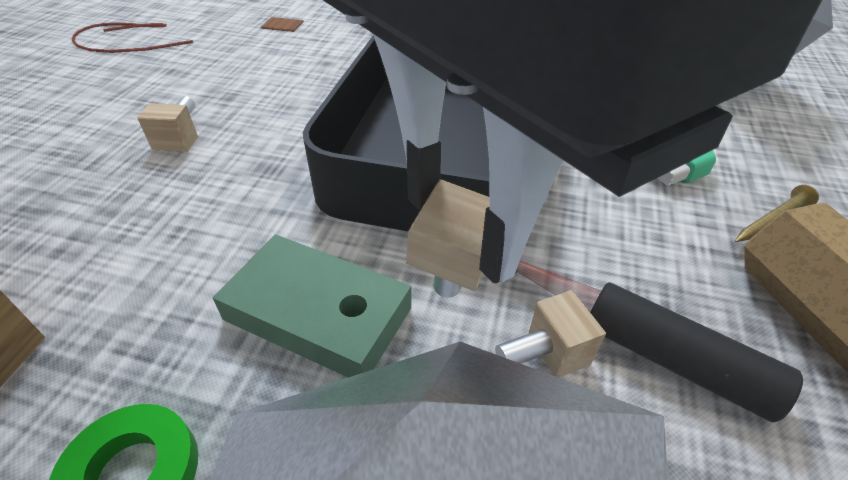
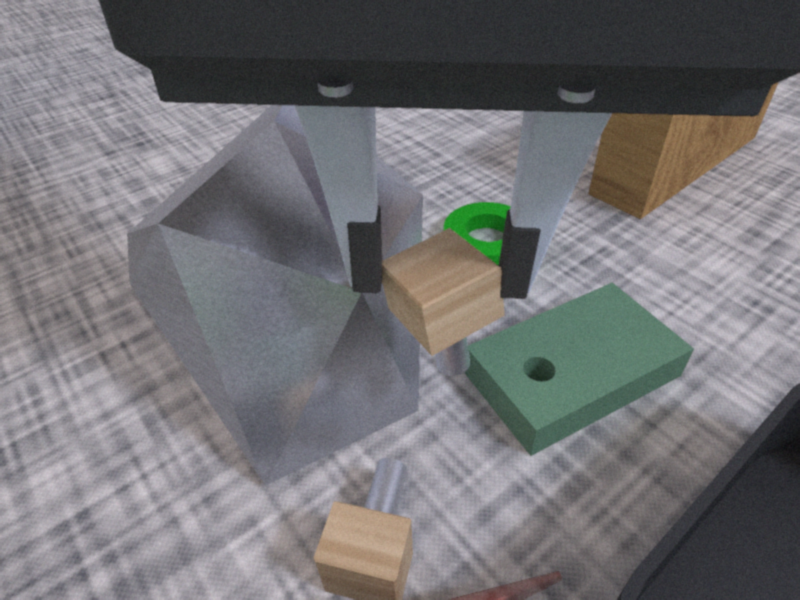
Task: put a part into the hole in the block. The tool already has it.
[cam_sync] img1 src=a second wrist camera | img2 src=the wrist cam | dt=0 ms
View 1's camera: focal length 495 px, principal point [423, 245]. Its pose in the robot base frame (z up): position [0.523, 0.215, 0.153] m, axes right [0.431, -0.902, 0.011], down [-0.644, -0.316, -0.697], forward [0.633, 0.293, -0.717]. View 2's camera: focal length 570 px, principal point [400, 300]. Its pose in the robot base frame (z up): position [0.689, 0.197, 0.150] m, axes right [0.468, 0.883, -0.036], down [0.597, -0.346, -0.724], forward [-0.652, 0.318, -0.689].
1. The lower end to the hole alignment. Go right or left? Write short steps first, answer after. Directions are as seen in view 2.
Lower end at [453, 363], hole at [539, 369]
Gap along the axis ≈ 25.5 mm
Pushed straight in, it lands at [450, 421]
Its miss has a component of 80.7 px left
Scale that way ≈ 3.47 px/mm
Offset = 80.7 / 3.47 = 23.3 mm
Final answer: right
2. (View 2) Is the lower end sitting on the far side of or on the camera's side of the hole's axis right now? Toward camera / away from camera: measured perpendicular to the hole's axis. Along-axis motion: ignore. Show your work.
View 2: lower end at [453, 363], hole at [539, 369]
View 1: lower end at [447, 285], hole at [353, 305]
Let g be the gap along the axis, d the offset away from view 2's camera, and s the offset to the right in view 2
s ≈ -23.2 mm
In view 2 it looks -3.3 mm out along the axis: 0.65 g + 0.75 d + 0.08 s = -3.3
In view 1 it looks 28.2 mm across the axis (right is positive): -0.98 d - 0.19 s = 28.2
Solving: g = 25.8 mm, d = -24.3 mm
Final answer: camera's side
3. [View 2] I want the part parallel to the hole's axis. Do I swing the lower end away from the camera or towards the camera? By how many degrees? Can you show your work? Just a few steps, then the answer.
Lower end at [453, 363]
30 mm back along its center line: [438, 271]
If it were straight, that would be at [457, 272]
The difference has a component of 0.1 px away from the camera
At about 3.08 px/mm, that's 0.1 / 3.08 = 0.0 mm
Its tail end leans asin(0.0 / 30) = 0° that way
Final answer: 0 degrees
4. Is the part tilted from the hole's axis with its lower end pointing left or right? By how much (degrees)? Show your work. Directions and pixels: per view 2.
Lower end at [453, 363]
30 mm back along its center line: [438, 271]
If it were straight, that would be at [457, 272]
The difference has a component of 19.6 px left
At about 4.62 px/mm, that's 19.6 / 4.62 = 4.2 mm
Its tail end leans asin(4.2 / 30) = 8° that way, so its lower end points right
Final answer: right, 8 degrees
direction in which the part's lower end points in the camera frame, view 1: [-0.07, 0.60, 0.80]
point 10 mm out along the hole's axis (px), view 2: [543, 347]
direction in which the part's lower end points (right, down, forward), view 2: [0.17, 0.74, 0.65]
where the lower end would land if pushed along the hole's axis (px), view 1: [443, 334]
